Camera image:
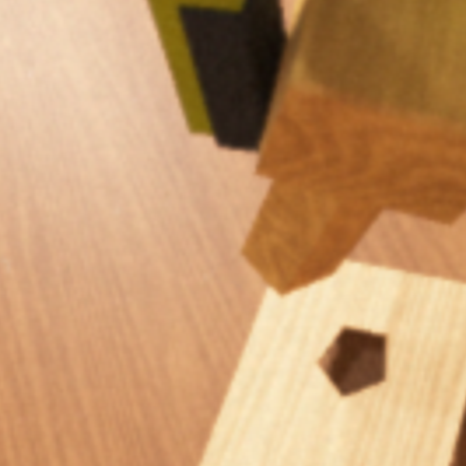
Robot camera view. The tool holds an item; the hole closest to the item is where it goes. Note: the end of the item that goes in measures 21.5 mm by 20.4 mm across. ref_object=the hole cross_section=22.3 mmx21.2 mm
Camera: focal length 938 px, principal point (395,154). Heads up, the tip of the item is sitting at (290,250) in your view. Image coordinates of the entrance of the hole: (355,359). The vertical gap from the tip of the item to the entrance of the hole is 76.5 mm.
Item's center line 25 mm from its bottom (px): (313,209)
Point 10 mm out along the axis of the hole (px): (347,347)
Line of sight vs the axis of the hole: 25°
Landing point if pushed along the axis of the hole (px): (366,367)
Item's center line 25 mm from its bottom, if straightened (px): (254,194)
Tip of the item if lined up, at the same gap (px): (277,241)
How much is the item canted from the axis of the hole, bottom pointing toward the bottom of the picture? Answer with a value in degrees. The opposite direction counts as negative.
-7
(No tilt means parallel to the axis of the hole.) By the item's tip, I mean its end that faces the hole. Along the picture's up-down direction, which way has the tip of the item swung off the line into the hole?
Upward
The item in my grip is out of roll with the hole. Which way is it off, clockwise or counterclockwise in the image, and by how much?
Counterclockwise, by 9°.
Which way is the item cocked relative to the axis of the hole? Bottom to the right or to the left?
Left
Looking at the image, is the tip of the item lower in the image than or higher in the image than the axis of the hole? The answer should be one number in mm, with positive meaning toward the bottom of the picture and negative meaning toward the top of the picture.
3
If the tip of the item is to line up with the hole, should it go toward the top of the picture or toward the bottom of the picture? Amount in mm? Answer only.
3 mm up
